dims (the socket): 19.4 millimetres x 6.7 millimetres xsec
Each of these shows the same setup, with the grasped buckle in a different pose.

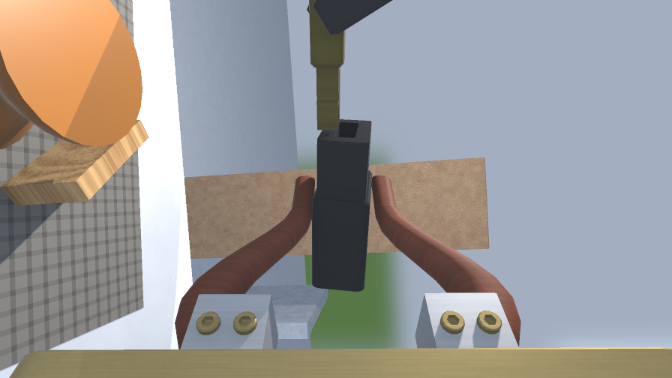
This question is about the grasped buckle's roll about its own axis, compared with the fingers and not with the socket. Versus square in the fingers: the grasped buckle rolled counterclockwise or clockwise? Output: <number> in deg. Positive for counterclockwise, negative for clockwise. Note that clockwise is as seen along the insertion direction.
-9

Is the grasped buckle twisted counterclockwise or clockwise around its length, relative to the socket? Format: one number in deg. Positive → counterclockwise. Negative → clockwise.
4

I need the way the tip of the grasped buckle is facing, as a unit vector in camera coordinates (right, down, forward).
[0.00, 0.92, 0.39]

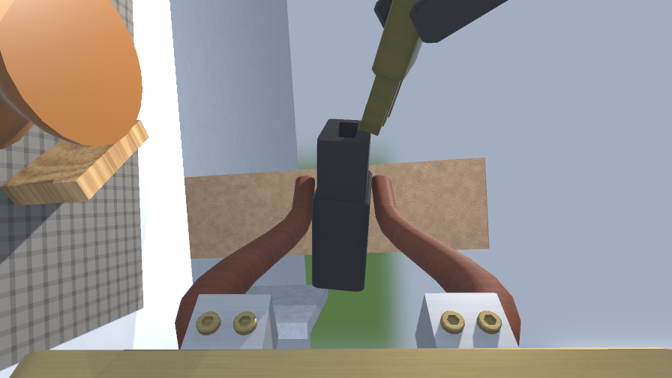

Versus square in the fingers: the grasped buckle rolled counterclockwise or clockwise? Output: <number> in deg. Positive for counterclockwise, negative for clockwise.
-30

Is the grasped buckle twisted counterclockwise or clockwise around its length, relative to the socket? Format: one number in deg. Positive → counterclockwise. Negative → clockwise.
-12

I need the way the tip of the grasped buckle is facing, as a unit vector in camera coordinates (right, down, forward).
[-0.24, 0.76, 0.60]

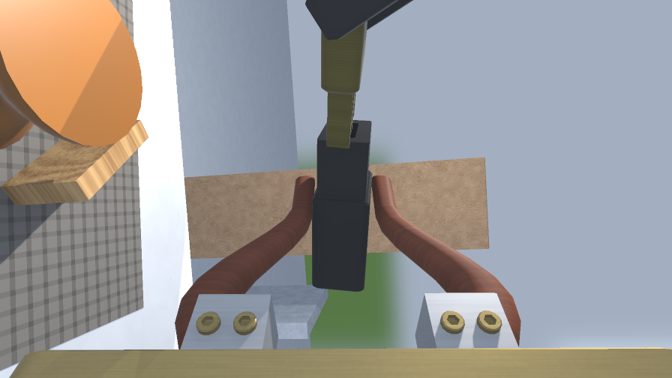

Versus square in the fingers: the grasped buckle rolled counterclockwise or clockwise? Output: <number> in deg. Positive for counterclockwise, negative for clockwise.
4

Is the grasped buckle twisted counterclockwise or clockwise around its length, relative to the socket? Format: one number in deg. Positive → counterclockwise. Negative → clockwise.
0

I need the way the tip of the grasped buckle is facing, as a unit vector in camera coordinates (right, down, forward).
[-0.03, 0.70, 0.71]
